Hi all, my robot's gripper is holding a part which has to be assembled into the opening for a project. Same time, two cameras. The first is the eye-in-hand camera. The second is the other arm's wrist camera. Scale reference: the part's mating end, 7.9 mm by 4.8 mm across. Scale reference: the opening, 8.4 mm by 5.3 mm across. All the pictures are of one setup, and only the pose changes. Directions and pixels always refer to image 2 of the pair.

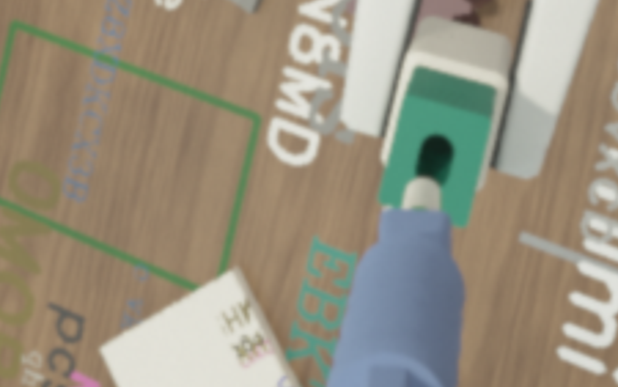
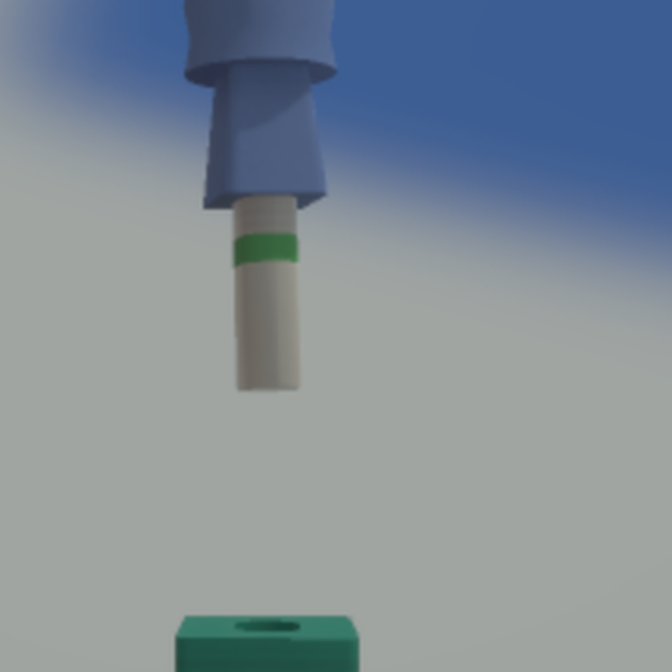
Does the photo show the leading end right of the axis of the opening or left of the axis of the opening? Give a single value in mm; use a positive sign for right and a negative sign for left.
0.0
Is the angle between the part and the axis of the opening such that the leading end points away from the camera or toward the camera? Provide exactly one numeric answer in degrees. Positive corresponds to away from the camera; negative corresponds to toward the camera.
0
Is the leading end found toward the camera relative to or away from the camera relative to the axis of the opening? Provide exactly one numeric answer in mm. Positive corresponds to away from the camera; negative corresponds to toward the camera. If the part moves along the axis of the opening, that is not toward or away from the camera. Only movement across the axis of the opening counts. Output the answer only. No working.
-0.1
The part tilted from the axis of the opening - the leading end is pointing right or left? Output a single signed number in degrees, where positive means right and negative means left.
2
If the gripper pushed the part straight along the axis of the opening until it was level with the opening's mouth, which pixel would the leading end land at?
(267, 626)
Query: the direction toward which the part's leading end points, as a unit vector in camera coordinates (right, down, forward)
[0.03, 0.95, -0.30]

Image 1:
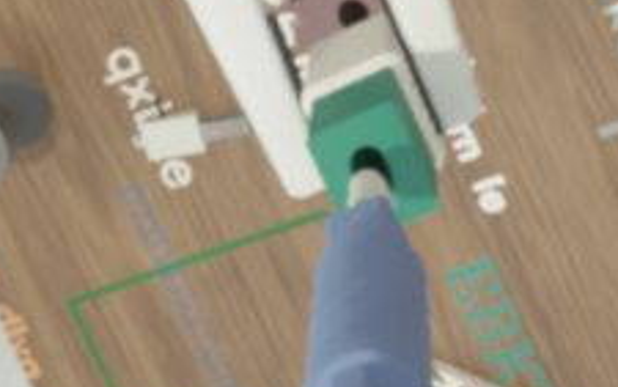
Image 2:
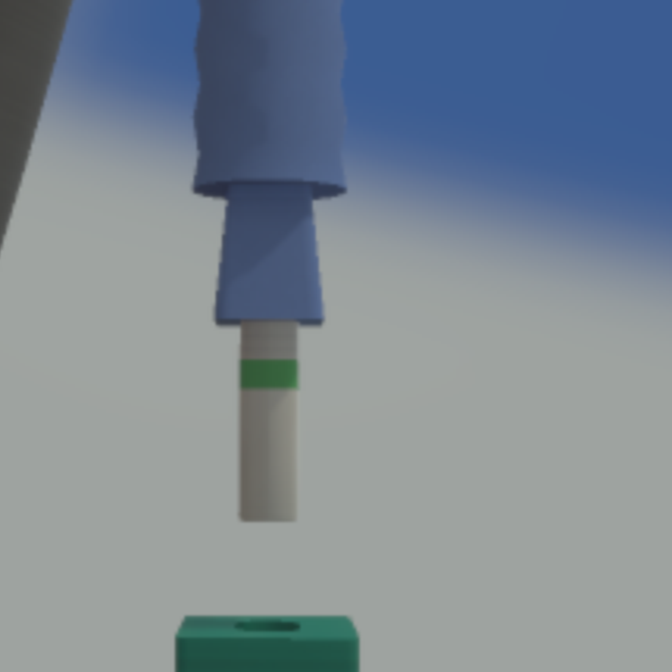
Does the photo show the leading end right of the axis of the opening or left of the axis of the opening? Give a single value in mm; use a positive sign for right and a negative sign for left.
0.0
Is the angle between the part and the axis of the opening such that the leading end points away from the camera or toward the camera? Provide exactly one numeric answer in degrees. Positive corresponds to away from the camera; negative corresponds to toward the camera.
0
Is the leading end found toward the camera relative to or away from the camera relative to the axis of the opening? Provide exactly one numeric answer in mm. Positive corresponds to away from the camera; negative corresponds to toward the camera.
0.1
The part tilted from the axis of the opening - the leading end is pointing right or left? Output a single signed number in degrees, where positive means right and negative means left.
0
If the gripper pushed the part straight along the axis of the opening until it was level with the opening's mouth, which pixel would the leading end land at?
(267, 626)
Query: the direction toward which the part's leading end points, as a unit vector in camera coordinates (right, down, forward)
[-0.01, 0.95, -0.30]

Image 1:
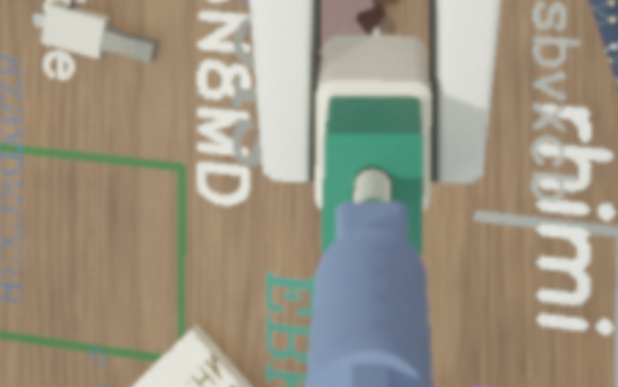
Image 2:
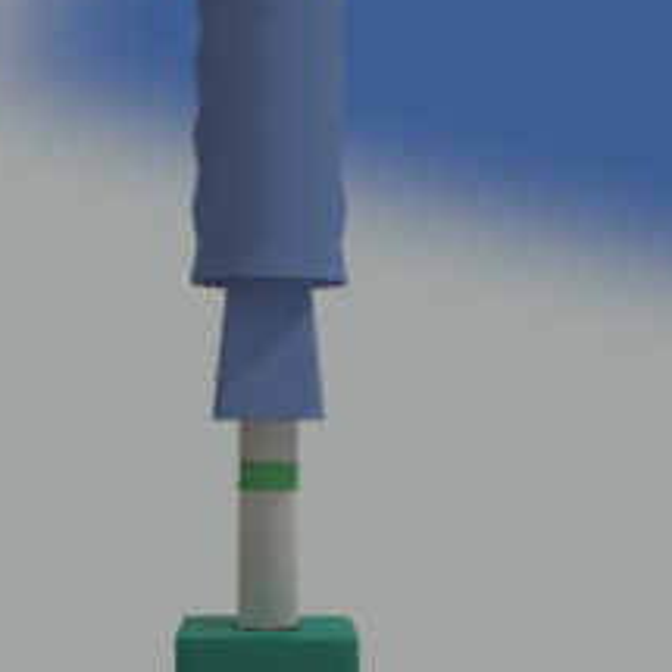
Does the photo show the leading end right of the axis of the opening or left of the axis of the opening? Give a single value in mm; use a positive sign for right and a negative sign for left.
0.0
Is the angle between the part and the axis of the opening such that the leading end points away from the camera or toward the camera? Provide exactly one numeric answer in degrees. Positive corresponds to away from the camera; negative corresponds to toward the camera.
0
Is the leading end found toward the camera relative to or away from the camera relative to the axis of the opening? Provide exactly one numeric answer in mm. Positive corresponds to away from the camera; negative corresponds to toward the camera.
0.0
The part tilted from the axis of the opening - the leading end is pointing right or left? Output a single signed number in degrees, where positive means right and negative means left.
0
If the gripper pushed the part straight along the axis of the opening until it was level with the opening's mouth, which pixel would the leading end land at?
(267, 626)
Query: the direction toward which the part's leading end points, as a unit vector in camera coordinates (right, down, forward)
[-0.01, 0.95, -0.30]
